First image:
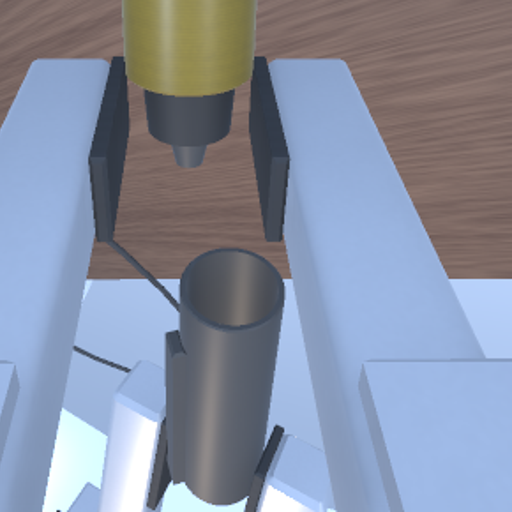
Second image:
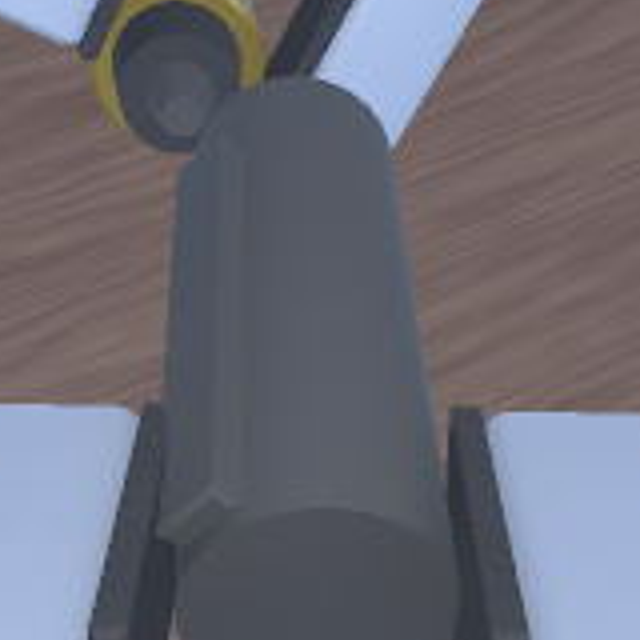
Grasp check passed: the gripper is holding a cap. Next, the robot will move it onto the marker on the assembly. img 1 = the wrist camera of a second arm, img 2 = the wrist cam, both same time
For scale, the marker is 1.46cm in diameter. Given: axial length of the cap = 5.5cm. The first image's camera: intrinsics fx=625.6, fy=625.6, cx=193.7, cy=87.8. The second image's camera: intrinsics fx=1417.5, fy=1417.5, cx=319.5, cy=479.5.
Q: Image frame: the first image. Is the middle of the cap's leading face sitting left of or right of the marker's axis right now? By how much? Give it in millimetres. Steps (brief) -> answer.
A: Leading end at (232, 286), marker at (189, 161)
Gap along the axis ≈ 20.4 mm
Pushed straight on, it lands at (235, 182)
Its miss has a component of 47.0 px right
Scale that way ≈ 6.29 px/mm
Offset = 47.0 / 6.29 = 7.5 mm
Final answer: right, 7.5 mm
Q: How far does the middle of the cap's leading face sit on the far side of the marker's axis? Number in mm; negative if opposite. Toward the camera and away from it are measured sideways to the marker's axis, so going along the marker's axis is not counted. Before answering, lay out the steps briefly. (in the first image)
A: The first image: leading end at (232, 286), marker at (189, 161)
The second image: leading end at (294, 165), marker at (183, 116)
Let g be the gap along the axis, d the offset away from the first image's camera, and s the offset to the right in the first image
s ≈ 7.5 mm
In the first image it looks 20.8 mm out along the axis: 0.86 g - 0.51 d + 0.02 s = 20.8
In the second image it looks 5.3 mm out along the axis: 0.34 g + 0.83 d + 0.45 s = 5.3
Solving: g = 20.4 mm, d = -6.0 mm
Final answer: -6.0
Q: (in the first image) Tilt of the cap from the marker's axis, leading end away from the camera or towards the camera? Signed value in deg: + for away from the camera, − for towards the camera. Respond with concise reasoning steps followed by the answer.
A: Leading end at (232, 286)
50 mm back along its center line: (221, 447)
If it were straight, that would be at (225, 483)
The difference has a component of 34.3 px away from the camera
At about 4.65 px/mm, that's 34.3 / 4.65 = 7.4 mm
Its tail end leans asin(7.4 / 50) = 9° that way, so its leading end points towards the camera
Final answer: -9
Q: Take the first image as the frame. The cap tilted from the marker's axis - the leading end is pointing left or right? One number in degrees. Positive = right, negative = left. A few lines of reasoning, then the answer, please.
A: Leading end at (232, 286)
50 mm back along its center line: (221, 447)
If it were straight, that would be at (225, 483)
The difference has a component of 4.2 px left
At about 4.88 px/mm, that's 4.2 / 4.88 = 0.9 mm
Its tail end leans asin(0.9 / 50) = 1° that way, so its leading end points right
Final answer: 1
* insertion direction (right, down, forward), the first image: [0.00, -0.92, -0.40]
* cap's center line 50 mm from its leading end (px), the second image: (315, 552)
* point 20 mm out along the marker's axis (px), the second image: (192, 193)
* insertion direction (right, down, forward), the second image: [-0.12, -0.56, 0.82]
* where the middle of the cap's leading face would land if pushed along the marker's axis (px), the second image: (273, 90)
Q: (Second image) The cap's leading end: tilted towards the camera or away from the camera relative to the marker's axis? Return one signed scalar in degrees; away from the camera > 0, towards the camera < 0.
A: -7
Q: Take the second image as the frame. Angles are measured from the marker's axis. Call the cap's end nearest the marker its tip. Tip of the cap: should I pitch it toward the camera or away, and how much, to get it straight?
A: Away, 7°
